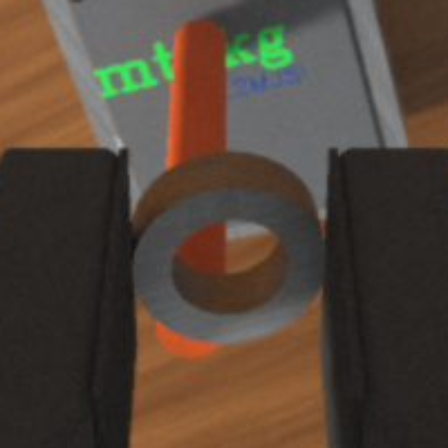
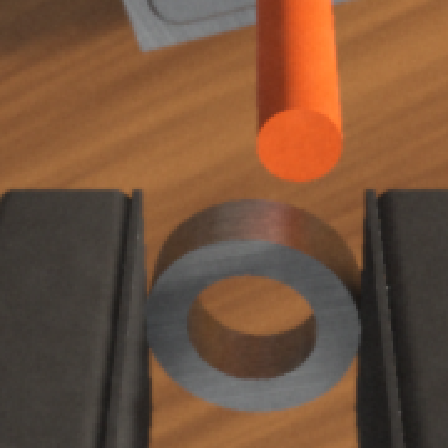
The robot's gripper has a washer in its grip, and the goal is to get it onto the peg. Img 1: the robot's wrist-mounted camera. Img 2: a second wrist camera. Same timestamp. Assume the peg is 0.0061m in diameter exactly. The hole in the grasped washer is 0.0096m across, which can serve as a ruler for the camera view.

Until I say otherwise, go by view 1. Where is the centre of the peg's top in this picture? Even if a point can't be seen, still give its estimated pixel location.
(191, 330)
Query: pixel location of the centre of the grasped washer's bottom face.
(224, 228)
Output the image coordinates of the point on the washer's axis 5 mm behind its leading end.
(229, 264)
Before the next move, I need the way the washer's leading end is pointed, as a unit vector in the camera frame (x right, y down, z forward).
[-0.08, -0.58, 0.81]
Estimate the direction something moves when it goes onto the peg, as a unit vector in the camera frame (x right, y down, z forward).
[0.00, -0.58, 0.82]
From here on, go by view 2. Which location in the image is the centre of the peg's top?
(299, 145)
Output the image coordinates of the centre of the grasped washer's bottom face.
(258, 284)
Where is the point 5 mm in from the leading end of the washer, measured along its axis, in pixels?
(252, 324)
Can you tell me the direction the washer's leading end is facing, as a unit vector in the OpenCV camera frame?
[0.08, -0.58, 0.81]
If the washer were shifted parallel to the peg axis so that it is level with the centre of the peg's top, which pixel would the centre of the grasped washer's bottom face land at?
(258, 278)
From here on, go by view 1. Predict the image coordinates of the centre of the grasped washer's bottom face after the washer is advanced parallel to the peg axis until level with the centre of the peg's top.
(224, 223)
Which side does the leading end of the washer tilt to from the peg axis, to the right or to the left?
Left
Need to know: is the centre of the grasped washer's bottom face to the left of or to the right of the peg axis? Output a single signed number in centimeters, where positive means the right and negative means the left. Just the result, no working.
0.3
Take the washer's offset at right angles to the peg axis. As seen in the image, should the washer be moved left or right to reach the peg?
Left
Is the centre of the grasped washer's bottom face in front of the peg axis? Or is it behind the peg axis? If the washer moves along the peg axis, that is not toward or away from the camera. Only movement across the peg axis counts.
In front
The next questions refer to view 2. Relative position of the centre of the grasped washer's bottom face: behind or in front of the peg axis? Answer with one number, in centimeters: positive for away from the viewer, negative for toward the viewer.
1.2
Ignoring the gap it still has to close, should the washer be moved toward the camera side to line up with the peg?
Yes
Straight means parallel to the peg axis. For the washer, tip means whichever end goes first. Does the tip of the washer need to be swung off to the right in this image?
No.
